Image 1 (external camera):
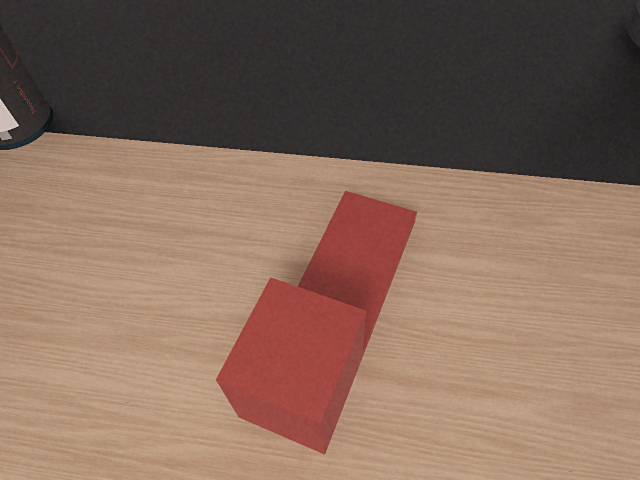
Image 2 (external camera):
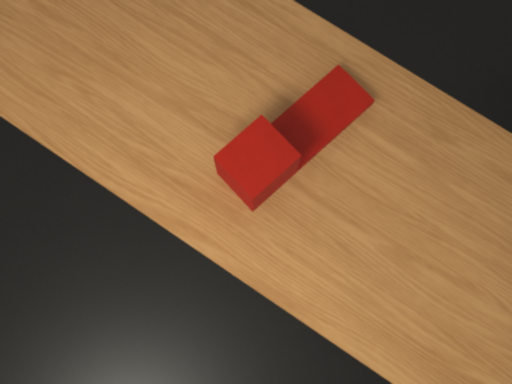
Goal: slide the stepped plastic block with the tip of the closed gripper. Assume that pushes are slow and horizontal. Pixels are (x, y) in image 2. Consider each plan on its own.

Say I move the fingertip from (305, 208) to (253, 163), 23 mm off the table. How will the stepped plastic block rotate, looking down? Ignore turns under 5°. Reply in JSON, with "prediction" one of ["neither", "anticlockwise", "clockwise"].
{"prediction": "clockwise"}

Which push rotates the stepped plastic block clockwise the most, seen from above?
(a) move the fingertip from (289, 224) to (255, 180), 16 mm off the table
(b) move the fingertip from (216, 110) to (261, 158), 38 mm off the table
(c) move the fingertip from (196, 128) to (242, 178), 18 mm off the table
(a)

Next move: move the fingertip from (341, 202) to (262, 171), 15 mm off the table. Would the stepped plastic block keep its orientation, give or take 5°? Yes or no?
No

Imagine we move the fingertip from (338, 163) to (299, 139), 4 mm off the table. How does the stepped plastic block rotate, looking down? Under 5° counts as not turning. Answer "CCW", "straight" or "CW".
CCW

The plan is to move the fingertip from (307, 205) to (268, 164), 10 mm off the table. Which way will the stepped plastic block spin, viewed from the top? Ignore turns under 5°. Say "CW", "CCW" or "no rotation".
CW

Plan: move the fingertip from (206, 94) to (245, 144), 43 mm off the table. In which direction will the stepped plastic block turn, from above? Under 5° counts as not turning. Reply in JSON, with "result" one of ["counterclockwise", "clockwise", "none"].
{"result": "counterclockwise"}

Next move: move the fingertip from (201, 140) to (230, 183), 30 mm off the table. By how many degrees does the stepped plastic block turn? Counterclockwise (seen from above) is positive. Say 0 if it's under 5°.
24

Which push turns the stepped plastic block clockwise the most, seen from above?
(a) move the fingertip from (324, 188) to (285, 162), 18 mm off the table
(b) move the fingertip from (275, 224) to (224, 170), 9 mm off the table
(b)
